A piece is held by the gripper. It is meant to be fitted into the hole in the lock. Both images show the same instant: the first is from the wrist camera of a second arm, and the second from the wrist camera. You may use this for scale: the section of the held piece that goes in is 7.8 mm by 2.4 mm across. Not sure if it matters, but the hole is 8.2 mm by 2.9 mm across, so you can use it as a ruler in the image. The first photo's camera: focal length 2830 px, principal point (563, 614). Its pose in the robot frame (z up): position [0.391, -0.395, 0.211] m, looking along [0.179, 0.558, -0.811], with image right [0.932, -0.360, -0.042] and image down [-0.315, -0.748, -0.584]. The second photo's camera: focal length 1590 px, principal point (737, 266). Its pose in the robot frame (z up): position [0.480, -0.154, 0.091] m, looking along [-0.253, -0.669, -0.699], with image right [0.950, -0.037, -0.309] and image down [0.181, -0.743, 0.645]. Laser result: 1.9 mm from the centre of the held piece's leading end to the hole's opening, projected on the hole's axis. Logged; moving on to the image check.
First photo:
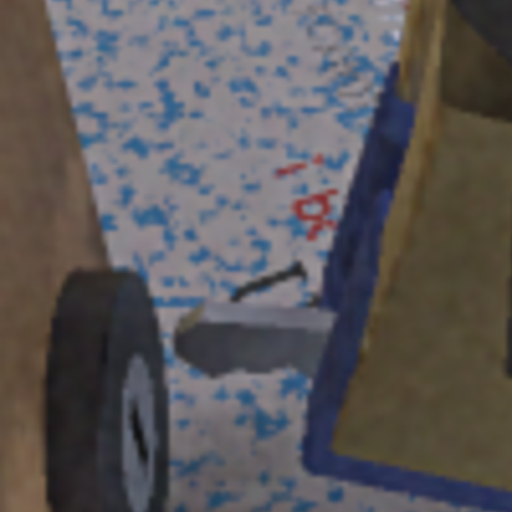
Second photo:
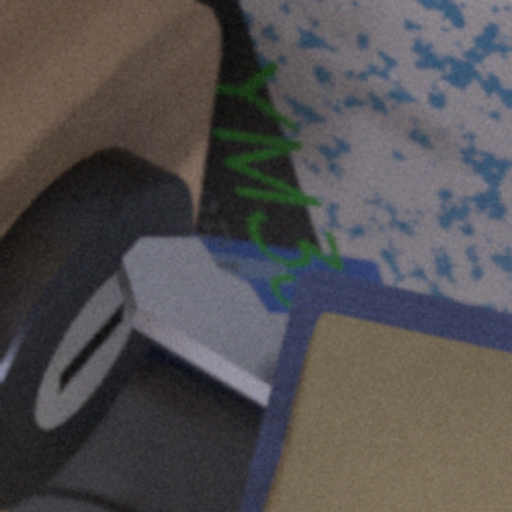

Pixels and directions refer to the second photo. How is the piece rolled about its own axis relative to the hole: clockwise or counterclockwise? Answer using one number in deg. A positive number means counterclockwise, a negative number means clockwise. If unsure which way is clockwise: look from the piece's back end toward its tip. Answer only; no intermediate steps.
-1
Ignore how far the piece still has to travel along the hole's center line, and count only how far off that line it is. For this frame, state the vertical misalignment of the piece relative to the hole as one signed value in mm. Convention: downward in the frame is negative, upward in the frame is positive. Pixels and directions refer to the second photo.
+6.8 mm
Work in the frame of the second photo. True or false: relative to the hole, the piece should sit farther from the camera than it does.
True
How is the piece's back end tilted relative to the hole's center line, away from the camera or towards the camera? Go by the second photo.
away
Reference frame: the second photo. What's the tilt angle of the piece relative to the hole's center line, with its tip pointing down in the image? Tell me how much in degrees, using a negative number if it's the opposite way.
-4
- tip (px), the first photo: (176, 338)
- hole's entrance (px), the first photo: (138, 436)
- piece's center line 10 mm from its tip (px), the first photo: (287, 347)
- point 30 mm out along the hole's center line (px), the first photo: (488, 435)
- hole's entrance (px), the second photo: (91, 346)
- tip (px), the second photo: (129, 257)
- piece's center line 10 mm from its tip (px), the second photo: (253, 332)
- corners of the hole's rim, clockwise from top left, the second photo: (124, 298), (122, 321), (58, 395), (59, 373)
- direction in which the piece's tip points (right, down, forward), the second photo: [-0.84, -0.53, -0.10]
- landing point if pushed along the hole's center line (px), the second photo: (104, 245)
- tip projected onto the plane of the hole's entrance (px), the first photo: (155, 338)
